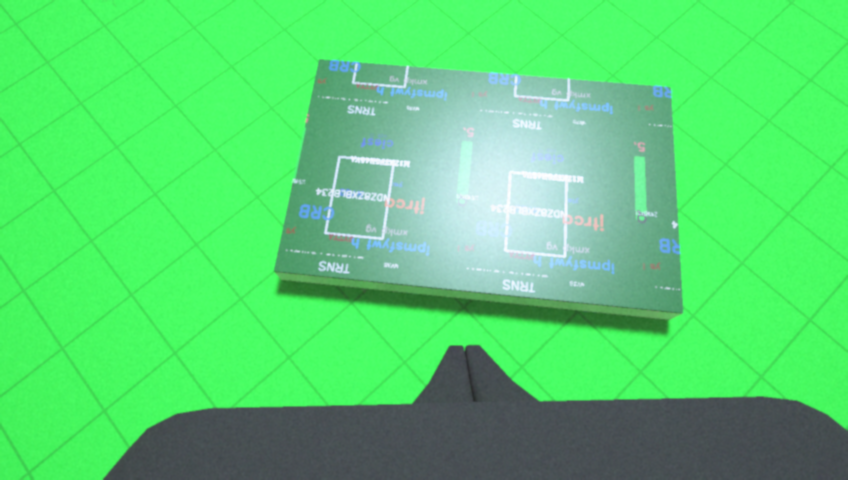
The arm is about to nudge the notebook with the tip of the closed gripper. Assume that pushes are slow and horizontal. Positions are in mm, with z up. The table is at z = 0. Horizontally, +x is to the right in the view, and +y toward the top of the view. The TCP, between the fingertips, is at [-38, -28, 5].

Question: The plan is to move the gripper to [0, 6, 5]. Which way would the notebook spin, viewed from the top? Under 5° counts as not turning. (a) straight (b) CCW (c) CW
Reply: b

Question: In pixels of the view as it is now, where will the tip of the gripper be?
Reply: [575, 264]

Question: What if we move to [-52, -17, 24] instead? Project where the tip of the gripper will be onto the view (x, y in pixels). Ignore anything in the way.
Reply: [420, 322]

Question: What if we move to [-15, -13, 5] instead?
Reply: [534, 321]
